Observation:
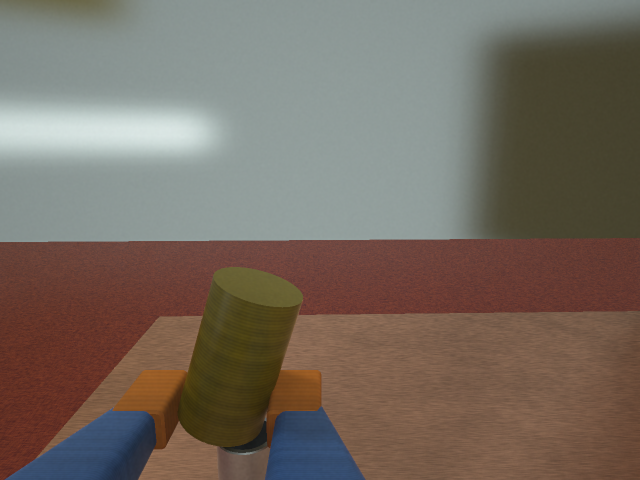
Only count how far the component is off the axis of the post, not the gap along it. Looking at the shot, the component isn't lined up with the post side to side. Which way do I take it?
Right

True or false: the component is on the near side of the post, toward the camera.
False

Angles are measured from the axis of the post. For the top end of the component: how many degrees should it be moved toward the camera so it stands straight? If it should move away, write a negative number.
-5°

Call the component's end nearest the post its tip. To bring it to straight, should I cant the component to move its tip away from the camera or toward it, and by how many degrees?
Tip toward the camera, 5°

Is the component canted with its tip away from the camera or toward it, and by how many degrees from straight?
Tip away from the camera, 5°

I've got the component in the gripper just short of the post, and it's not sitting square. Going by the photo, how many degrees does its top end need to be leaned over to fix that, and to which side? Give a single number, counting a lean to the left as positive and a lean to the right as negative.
17°
